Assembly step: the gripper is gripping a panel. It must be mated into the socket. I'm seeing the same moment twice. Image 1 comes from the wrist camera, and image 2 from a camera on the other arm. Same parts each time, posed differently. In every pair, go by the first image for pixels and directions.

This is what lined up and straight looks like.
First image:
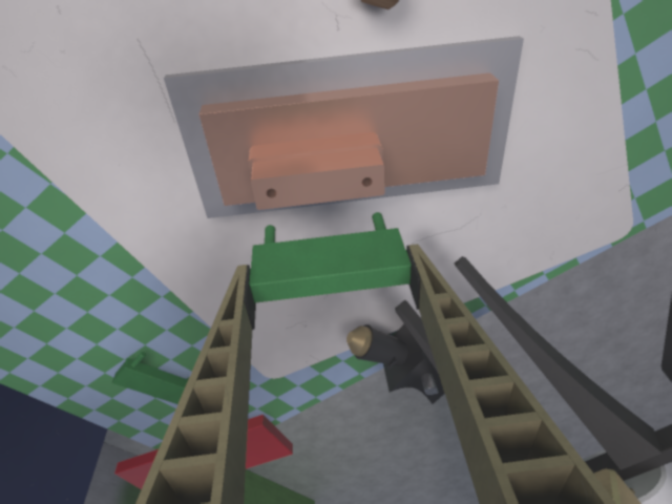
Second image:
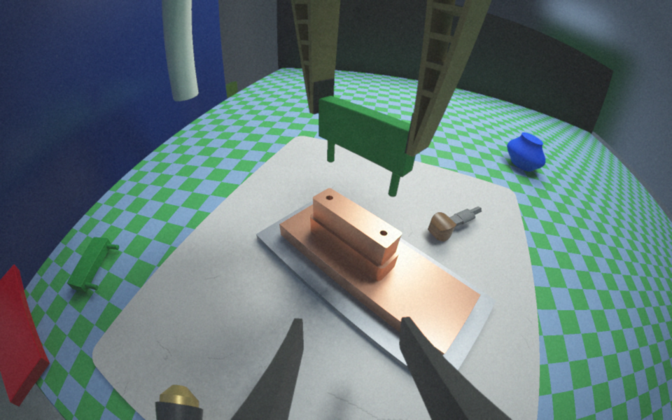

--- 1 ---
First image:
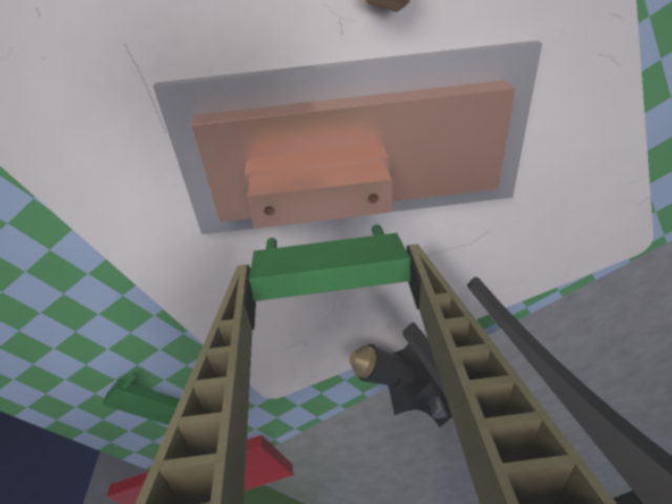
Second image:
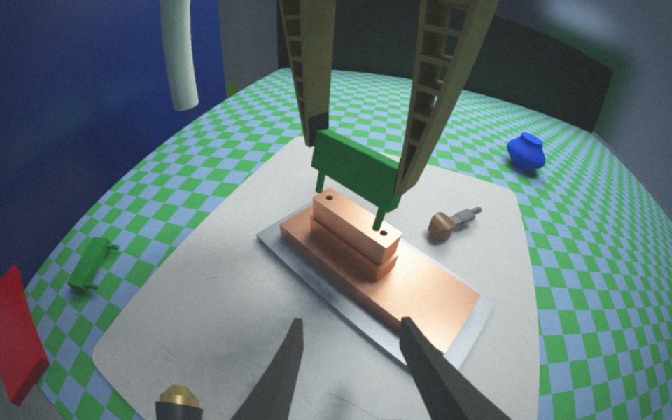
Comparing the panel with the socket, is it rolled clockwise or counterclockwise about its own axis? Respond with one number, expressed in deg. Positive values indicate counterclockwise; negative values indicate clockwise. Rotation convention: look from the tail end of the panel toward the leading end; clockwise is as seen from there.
0
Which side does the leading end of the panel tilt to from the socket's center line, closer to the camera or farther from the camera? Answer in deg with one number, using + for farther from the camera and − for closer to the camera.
+12
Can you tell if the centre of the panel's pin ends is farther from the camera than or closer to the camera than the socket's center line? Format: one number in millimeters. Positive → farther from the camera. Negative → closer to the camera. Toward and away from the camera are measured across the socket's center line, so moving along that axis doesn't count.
+8.8
